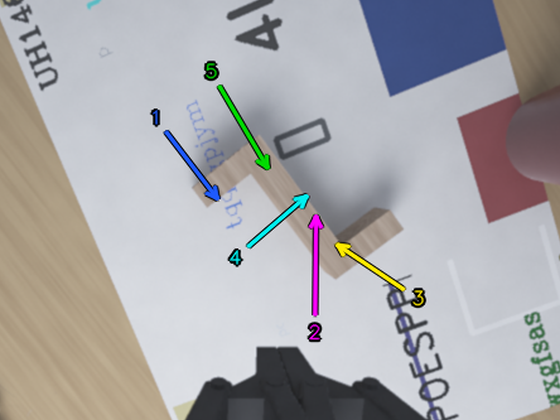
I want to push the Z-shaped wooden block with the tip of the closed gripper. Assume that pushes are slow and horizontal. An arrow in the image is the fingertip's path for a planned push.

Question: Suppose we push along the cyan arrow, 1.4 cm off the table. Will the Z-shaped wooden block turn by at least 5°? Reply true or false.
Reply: false
